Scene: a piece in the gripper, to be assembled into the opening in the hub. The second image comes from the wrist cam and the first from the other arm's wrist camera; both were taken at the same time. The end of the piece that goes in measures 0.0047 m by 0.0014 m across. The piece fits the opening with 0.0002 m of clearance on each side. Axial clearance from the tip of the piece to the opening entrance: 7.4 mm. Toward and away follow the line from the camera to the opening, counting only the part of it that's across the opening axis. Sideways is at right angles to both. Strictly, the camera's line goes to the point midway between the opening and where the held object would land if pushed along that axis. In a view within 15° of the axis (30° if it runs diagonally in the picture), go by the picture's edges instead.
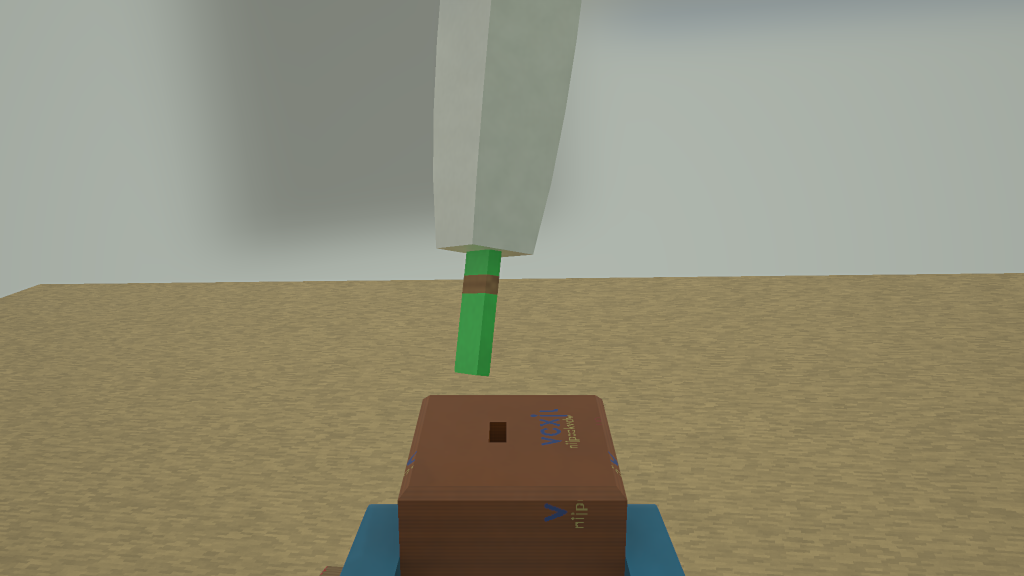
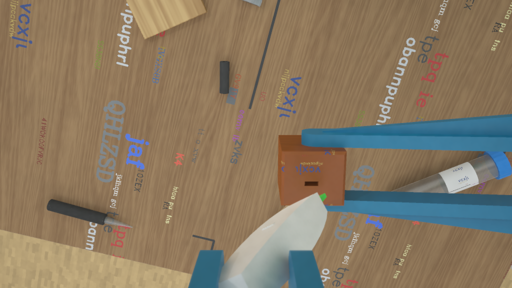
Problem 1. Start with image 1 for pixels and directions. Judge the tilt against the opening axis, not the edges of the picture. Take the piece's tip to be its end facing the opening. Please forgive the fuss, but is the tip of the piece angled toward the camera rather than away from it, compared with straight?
Yes
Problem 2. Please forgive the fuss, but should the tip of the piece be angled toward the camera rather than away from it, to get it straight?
No
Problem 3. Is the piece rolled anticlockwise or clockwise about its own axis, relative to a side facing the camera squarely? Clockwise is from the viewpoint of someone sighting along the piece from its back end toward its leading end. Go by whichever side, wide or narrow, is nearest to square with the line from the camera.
Anticlockwise
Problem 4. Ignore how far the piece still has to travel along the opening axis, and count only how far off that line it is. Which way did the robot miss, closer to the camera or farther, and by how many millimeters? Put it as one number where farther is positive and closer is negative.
-2.2 mm
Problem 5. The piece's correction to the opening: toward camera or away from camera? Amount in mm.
Away from camera, 2.2 mm.
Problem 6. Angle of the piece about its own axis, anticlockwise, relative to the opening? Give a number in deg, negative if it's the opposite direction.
+31
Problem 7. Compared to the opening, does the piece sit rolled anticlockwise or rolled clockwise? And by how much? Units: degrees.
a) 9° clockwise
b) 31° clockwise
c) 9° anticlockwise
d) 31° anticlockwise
d
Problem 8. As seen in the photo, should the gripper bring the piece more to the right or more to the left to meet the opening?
It should bring it more to the right.
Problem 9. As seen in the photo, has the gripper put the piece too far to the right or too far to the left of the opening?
It has put it too far to the left.
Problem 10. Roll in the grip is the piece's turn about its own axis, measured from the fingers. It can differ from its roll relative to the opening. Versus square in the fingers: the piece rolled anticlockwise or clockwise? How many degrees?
30° anticlockwise
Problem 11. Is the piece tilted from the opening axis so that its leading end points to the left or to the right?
Left
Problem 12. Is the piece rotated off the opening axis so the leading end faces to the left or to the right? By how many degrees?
6° left
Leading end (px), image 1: [471, 374]
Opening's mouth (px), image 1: [497, 431]
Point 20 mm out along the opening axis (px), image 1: [496, 246]
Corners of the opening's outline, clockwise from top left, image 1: [489, 422], [506, 422], [506, 442], [488, 442]
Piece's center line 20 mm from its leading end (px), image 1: [491, 178]
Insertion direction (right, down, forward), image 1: [0.00, 0.96, 0.27]
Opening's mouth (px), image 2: [311, 183]
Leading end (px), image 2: [320, 197]
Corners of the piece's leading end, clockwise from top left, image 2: [313, 198], [324, 192], [326, 196], [315, 201]
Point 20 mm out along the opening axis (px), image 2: [318, 203]
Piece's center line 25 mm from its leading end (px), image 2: [302, 217]
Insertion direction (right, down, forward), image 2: [0.00, -0.24, 0.97]
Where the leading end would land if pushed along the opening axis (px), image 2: [317, 190]
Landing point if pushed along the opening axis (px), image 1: [472, 441]
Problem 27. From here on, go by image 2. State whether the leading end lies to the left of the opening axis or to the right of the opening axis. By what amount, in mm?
1.2 mm right
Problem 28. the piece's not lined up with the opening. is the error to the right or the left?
to the right
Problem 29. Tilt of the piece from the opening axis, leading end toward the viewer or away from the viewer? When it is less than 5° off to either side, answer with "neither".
Away
